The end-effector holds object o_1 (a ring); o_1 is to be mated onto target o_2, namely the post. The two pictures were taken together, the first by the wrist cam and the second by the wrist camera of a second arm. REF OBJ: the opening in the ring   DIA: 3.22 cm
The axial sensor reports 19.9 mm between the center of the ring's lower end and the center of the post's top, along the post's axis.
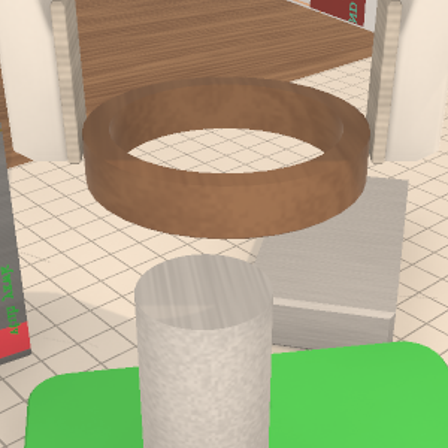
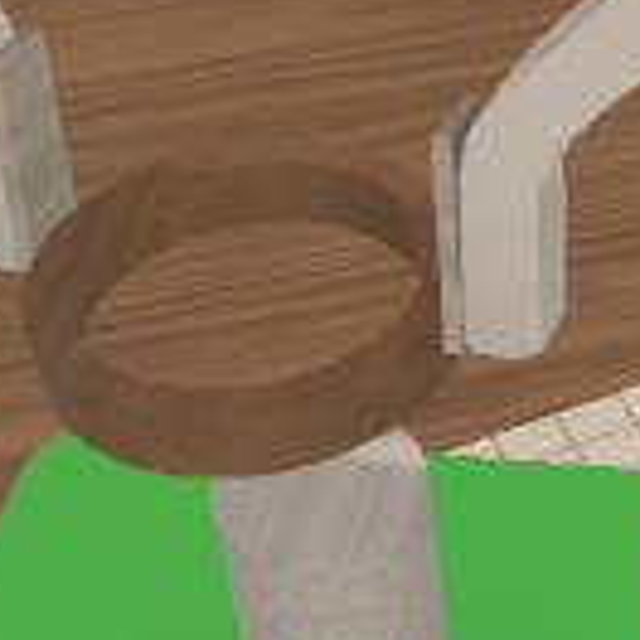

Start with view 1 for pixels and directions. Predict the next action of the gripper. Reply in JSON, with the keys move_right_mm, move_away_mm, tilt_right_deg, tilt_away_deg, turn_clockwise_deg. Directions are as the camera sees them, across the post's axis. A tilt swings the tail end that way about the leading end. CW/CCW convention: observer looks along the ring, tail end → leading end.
{"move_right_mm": -3.4, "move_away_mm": 0.2, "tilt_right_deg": 0, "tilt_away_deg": 0, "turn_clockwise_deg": 0}
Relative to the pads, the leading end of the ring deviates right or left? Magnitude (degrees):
0 deg
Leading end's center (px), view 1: (226, 171)
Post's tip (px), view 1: (203, 289)
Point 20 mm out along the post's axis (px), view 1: (202, 170)
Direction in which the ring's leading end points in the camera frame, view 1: [0.00, 0.88, 0.47]
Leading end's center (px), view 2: (259, 327)
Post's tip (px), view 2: (319, 483)
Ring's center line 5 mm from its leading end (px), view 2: (251, 286)
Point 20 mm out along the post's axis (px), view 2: (292, 333)
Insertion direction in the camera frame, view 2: [-0.01, 0.78, 0.62]
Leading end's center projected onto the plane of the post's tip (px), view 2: (288, 476)
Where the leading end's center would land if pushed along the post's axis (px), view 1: (226, 289)
